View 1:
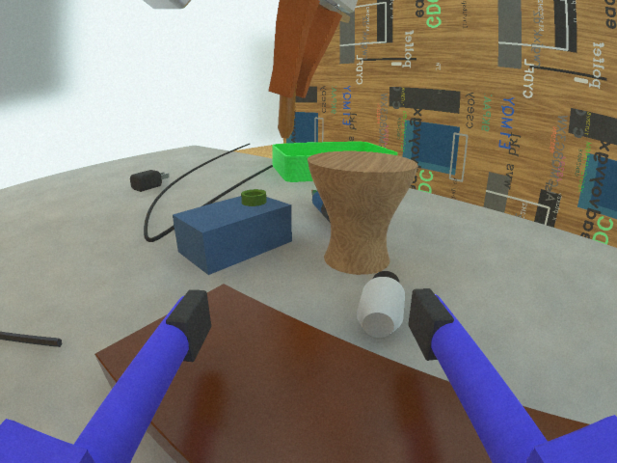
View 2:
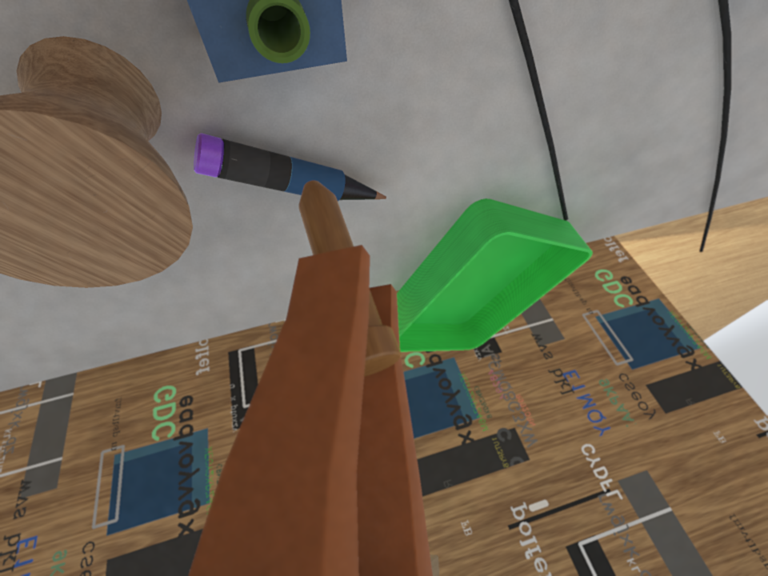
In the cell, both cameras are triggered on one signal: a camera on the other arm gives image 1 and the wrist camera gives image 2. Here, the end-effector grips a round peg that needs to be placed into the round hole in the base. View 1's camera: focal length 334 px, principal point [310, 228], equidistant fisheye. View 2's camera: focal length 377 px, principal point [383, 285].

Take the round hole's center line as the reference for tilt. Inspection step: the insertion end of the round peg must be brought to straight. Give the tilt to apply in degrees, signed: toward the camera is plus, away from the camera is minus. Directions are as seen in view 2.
-8°
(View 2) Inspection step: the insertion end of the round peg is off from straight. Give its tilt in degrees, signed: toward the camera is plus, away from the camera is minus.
8°
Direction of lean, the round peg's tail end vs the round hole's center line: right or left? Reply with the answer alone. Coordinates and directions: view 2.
Right
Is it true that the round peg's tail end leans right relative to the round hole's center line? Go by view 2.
Yes
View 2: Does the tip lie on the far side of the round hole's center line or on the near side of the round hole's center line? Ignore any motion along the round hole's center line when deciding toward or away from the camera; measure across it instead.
Far side
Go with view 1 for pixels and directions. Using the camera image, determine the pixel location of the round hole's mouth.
[253, 192]
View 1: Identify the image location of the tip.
[285, 138]
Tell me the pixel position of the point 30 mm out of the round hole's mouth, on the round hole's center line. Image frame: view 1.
[251, 151]
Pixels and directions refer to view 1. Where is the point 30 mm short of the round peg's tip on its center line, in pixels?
[287, 98]
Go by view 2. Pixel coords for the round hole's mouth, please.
[280, 31]
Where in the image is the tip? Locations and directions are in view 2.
[312, 186]
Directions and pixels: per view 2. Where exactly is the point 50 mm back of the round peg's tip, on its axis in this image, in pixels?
[359, 329]
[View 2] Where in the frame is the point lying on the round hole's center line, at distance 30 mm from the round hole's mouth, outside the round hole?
[295, 80]
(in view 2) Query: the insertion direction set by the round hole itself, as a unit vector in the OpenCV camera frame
[-0.28, -0.79, 0.54]
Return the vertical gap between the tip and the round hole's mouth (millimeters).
36.5 mm
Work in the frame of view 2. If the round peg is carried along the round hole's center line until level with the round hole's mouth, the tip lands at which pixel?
[294, 121]
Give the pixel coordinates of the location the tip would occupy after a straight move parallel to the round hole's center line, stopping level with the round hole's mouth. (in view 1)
[285, 185]
